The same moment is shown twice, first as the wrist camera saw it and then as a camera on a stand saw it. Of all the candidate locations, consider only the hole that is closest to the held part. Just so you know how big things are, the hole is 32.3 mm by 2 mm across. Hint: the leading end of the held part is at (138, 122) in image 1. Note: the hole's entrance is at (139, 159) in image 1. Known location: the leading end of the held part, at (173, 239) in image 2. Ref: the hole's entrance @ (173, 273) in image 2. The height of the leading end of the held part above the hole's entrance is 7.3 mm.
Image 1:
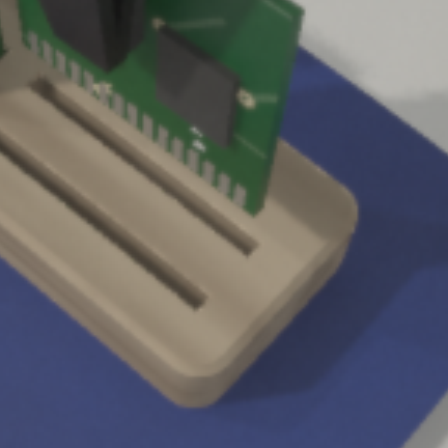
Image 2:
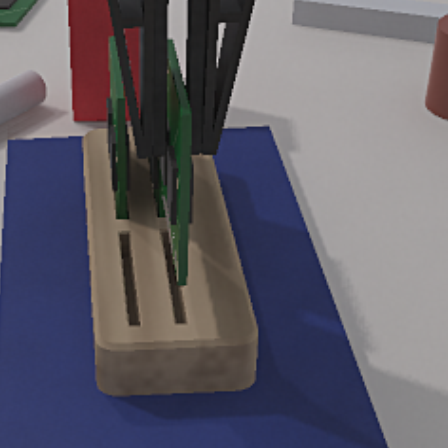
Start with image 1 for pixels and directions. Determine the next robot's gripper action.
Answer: It's lined up and straight, so push it straight in.
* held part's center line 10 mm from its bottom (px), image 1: (138, 65)
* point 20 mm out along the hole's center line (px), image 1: (140, 50)
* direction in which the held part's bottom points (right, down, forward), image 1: [0.01, 0.33, 0.95]
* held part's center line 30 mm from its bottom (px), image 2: (176, 83)
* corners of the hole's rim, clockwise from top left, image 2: (160, 229), (171, 229), (187, 322), (176, 323)
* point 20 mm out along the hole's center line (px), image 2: (175, 177)
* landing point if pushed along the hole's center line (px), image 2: (173, 272)
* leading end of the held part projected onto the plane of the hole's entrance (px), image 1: (138, 158)
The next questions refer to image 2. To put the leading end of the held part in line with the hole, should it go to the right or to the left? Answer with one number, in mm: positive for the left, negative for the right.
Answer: 0.0
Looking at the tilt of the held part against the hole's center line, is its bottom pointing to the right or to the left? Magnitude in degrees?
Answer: 0 degrees
